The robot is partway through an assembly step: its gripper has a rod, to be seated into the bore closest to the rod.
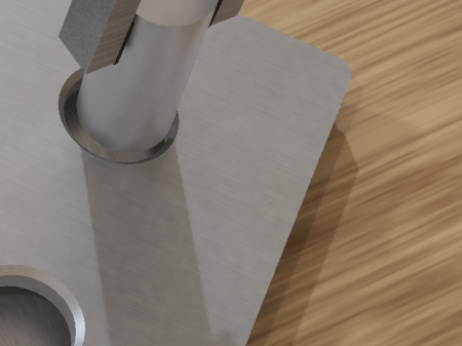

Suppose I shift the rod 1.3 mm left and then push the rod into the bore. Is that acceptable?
Not yet. Tilt the rod's tail end 2 degrees right and 5 degrees away from the camera, pivoting on its leading end. Then make that move, and guide it straight in.
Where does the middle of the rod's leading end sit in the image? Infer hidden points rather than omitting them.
[125, 109]
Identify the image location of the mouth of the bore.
[119, 112]
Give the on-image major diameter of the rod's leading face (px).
98
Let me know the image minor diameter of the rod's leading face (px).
82
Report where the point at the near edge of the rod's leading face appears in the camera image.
[109, 148]
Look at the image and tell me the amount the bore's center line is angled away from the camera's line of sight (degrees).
38
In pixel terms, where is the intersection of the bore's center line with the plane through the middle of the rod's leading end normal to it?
[121, 105]
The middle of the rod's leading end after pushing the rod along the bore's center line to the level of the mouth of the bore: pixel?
[122, 116]
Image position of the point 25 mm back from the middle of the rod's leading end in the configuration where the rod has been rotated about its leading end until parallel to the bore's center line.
[146, 56]
